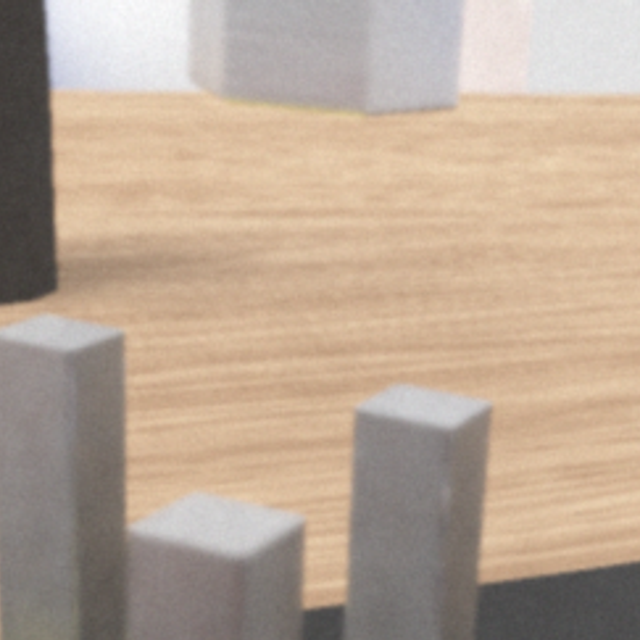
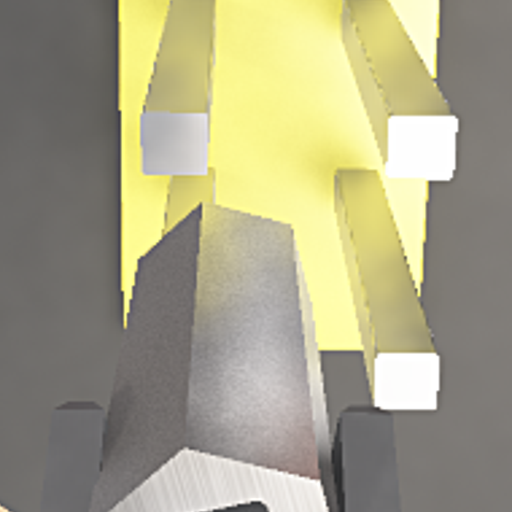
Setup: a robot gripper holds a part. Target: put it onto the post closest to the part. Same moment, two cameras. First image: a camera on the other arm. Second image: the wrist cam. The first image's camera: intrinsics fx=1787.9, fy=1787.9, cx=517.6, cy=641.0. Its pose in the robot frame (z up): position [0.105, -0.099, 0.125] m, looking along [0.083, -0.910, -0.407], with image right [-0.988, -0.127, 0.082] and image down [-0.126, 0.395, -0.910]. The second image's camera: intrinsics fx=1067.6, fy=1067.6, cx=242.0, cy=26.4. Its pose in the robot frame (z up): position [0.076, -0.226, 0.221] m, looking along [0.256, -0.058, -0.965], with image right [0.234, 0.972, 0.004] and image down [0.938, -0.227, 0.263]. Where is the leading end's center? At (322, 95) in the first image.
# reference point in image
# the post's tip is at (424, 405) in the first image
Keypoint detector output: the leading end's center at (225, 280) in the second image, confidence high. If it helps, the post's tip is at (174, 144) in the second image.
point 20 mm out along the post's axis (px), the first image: (439, 173)
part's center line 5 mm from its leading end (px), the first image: (324, 29)
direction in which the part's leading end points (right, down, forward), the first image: [-0.08, 0.91, 0.41]
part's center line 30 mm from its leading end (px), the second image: (222, 439)
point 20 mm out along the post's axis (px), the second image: (164, 203)
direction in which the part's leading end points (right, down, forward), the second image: [0.00, -0.26, 0.96]
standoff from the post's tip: 26.0 mm
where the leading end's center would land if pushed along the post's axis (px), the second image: (227, 191)
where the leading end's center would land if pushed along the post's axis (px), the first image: (310, 411)
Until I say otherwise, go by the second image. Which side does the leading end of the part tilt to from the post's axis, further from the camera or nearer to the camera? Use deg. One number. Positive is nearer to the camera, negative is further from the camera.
0
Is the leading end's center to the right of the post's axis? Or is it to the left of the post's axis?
right
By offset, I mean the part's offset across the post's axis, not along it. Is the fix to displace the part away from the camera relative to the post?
No
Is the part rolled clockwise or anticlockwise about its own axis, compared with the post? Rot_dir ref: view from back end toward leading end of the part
anticlockwise
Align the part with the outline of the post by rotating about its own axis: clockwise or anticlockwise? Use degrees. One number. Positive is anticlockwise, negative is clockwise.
-15
